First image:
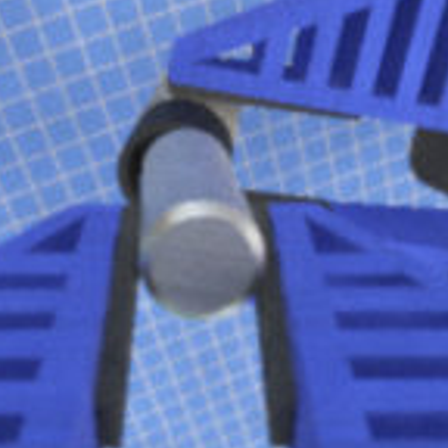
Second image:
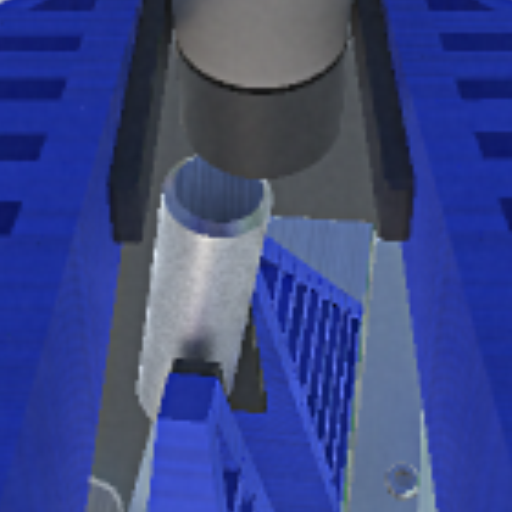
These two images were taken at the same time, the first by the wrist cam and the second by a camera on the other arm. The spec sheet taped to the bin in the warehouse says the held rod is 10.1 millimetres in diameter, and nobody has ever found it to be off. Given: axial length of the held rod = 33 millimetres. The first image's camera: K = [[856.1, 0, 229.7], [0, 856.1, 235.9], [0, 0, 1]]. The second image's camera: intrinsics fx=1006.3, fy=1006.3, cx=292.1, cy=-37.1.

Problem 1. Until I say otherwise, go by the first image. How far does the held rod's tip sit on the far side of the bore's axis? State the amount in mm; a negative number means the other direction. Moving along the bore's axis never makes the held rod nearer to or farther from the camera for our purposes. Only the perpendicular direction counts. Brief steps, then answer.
The first image: leading end at [186, 171], bore at [172, 175]
The second image: leading end at [218, 186], bore at [262, 112]
Let g be the gap along the axis, d the offset away from the first image's camera, and s the offset to the right in the first image
s ≈ 1.5 mm
In the first image it looks -1.0 mm out along the axis: 0.37 g + 0.93 d - 0.02 s = -1.0
In the second image it looks 6.7 mm out along the axis: 0.63 g - 0.11 d + 0.77 s = 6.7
Solving: g = 8.1 mm, d = -4.2 mm
So: -4.2
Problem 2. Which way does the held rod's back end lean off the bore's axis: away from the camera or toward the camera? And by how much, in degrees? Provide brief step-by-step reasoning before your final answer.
Leading end at [186, 171]
30 mm back along its center line: [201, 255]
If it were straight, that would be at [146, 294]
The difference has a component of 51.4 px toward the camera
At about 10.74 px/mm, that's 51.4 / 10.74 = 4.8 mm
Its back end leans asin(4.8 / 30) = 9° that way, so its leading end points away from the camera
So: toward, 9°
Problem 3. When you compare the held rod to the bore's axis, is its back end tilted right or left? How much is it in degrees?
right, 6°
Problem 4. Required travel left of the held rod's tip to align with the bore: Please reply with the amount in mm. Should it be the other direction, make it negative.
+1.5
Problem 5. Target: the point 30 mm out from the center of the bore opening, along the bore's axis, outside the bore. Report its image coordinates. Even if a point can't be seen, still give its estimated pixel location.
[131, 286]
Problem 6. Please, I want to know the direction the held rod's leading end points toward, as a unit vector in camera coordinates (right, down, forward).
[-0.09, -0.30, 0.95]
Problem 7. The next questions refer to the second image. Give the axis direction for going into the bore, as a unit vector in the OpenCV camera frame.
[0.02, -0.74, -0.67]
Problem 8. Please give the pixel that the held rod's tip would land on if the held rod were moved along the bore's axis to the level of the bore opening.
[216, 132]
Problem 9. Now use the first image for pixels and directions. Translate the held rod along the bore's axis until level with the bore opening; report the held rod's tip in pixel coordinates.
[193, 149]
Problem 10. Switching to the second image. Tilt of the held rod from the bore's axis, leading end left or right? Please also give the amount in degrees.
right, 8°
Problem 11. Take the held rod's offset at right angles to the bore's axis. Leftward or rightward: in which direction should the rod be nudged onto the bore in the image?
Rightward
